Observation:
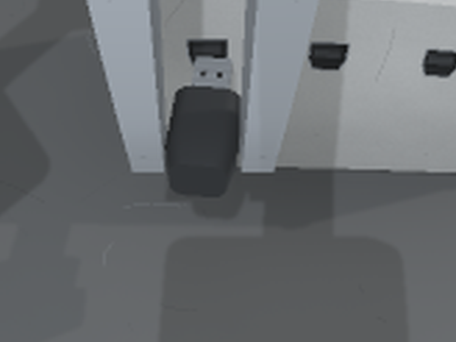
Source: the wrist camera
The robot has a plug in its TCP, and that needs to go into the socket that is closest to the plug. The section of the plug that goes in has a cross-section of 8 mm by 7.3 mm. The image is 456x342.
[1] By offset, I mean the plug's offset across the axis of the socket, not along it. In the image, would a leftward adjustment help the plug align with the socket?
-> Yes
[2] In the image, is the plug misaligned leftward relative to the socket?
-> No
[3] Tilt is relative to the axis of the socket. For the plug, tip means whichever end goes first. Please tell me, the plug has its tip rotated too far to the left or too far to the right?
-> Too far to the right.
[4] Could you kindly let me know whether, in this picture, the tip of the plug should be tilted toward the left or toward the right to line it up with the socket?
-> The tip should be tilted toward the left.
